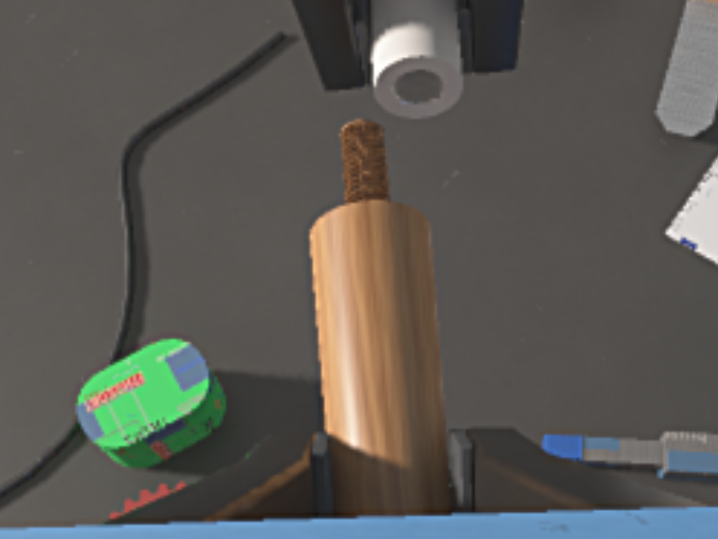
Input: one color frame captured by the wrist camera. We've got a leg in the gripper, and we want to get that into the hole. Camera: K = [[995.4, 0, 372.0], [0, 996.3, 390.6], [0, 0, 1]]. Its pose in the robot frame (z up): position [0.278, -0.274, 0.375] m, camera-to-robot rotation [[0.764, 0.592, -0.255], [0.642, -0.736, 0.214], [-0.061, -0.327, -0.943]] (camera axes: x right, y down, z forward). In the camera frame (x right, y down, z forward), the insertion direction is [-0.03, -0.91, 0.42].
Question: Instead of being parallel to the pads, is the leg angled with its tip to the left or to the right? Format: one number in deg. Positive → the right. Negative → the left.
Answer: -2

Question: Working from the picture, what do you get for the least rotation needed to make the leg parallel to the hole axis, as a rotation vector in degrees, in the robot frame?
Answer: [-2, -2, -2]

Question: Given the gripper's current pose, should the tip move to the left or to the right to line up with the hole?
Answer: right

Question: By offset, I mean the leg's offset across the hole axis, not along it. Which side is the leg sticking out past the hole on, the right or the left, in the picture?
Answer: left
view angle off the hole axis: 48 degrees

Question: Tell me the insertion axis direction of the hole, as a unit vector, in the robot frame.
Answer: [-0.67, 0.74, -0.10]
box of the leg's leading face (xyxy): [340, 118, 383, 146]
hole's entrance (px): (418, 88)
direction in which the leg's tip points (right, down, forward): [-0.07, -0.92, 0.39]
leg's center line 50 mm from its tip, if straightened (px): (370, 388)
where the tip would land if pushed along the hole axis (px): (361, 110)

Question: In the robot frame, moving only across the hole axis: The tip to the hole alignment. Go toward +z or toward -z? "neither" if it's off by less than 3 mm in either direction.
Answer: +z
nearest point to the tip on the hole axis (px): (419, 110)
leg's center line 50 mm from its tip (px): (383, 392)
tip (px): (362, 132)

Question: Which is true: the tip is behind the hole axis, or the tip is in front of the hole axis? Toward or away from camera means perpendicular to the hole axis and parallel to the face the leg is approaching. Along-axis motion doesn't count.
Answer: behind
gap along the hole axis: 5.0 mm

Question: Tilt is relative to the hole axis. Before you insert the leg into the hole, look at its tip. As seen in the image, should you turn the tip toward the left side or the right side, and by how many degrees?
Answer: The right side, 2 degrees
